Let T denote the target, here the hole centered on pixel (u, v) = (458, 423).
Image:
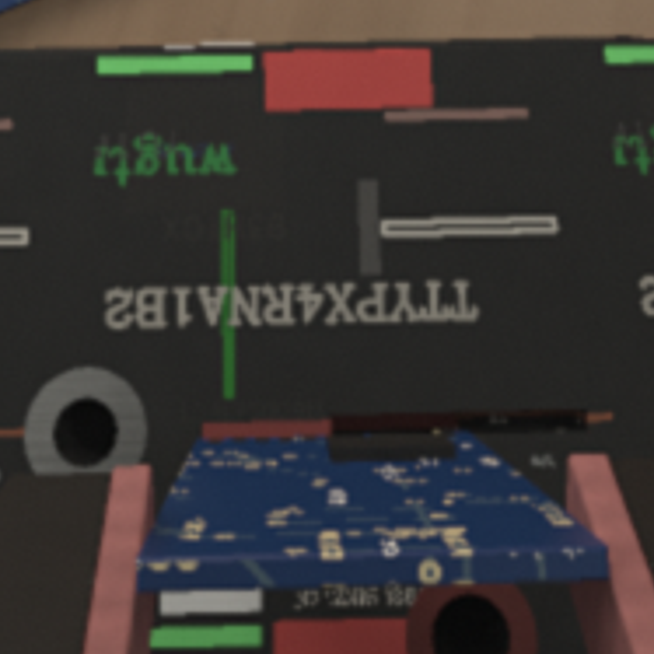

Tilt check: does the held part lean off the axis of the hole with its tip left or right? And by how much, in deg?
0°
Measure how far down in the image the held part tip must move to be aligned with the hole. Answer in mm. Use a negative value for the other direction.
-1.1
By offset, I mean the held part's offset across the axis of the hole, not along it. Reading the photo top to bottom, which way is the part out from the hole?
Toward the bottom
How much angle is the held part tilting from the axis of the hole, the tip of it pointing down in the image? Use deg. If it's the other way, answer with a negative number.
0
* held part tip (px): (333, 444)
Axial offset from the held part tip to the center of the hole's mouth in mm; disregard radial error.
Unclear when looking along the axis: about 0 to 12 mm. A look from the side would help.
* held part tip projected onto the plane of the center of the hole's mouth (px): (330, 435)
